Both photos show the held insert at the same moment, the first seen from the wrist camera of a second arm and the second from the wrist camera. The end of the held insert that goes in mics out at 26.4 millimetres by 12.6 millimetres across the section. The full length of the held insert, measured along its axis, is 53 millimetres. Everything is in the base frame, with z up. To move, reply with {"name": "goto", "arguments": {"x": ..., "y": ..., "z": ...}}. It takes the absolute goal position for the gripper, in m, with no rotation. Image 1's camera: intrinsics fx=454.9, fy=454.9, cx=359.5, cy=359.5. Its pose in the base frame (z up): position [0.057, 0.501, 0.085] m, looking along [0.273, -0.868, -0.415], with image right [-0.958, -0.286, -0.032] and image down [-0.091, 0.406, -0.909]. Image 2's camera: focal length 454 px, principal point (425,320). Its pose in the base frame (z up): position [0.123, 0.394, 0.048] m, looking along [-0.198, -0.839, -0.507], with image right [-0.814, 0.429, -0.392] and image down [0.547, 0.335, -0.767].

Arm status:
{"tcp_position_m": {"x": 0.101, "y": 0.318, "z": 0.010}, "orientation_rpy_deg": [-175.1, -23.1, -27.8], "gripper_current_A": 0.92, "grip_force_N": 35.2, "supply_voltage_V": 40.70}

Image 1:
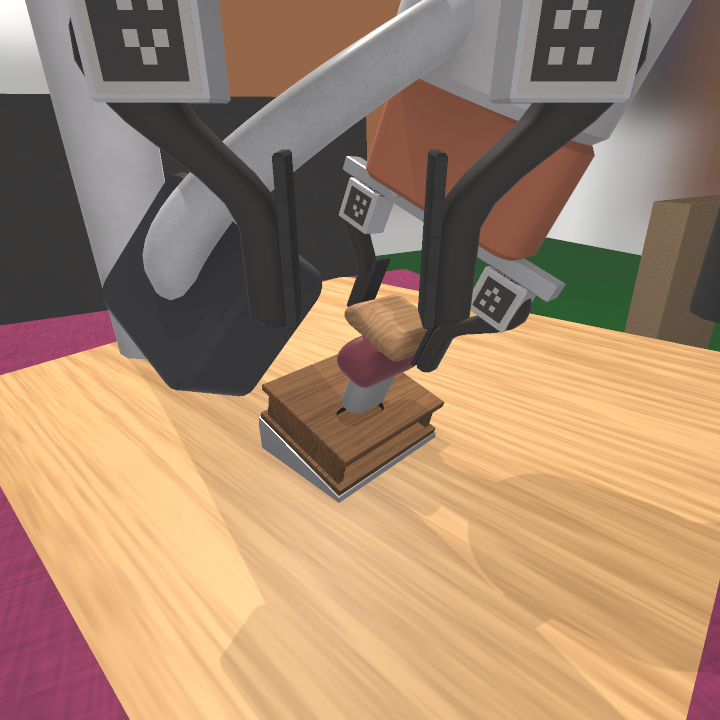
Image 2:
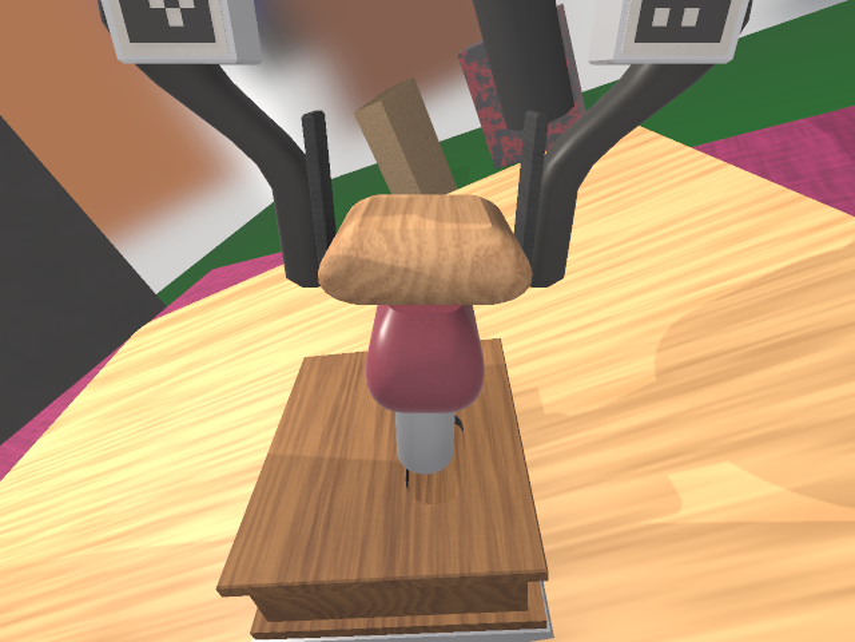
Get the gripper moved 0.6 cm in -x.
{"name": "goto", "arguments": {"x": 0.095, "y": 0.318, "z": 0.010}}
